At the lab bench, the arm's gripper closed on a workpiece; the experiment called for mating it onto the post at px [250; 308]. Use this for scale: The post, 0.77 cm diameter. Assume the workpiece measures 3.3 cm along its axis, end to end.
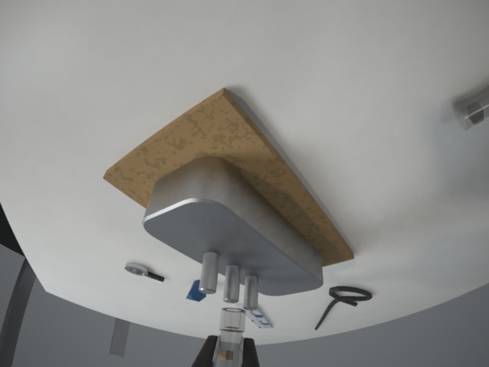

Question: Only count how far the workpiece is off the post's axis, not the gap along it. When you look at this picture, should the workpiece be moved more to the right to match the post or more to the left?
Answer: right
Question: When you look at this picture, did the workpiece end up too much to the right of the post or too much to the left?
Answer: left
